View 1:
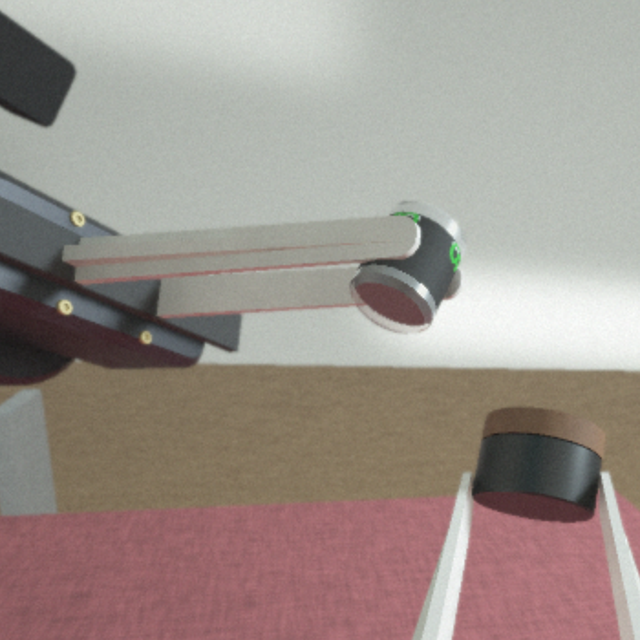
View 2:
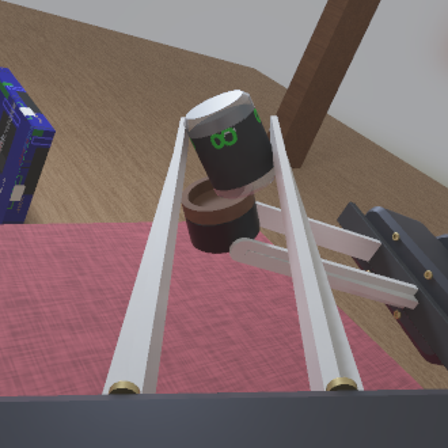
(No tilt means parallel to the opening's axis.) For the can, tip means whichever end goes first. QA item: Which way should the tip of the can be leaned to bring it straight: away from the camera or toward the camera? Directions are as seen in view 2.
The tip should be leaned 6° away from the camera.

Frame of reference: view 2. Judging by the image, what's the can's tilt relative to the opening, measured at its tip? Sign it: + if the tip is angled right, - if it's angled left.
13°

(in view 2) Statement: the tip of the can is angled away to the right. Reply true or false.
true

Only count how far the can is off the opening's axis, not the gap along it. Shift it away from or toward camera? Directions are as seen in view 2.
Away

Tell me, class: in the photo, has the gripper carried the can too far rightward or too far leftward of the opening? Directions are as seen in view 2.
It has carried it too far rightward.

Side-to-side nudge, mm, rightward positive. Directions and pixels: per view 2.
-14.7 mm

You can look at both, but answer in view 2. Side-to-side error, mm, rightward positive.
14.7 mm
